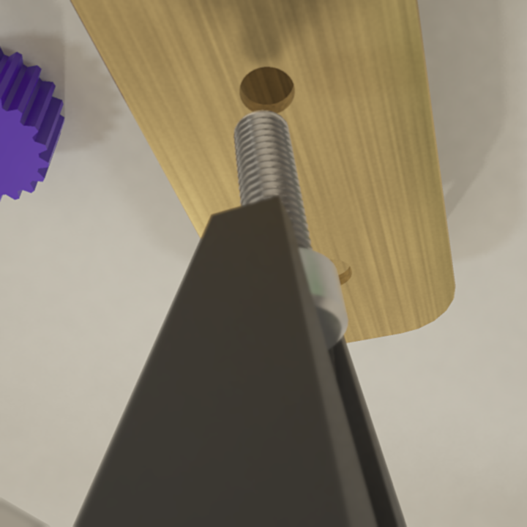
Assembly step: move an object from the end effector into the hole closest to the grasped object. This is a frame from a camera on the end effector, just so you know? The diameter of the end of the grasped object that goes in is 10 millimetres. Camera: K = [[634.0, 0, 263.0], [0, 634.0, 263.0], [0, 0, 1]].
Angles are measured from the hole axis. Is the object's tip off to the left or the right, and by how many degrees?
The left, 5°

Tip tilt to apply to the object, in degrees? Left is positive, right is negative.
-5°

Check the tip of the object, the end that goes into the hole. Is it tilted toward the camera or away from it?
Toward the camera

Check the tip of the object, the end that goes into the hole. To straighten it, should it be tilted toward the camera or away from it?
Away from it

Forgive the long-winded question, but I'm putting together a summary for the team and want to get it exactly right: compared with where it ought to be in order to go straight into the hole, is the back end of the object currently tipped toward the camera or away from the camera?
Away

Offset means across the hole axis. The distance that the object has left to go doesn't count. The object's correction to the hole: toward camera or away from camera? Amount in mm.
Away from camera, 1.5 mm.

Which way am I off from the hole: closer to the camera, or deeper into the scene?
Closer to the camera.

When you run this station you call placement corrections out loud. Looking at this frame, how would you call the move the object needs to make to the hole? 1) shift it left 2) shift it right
2
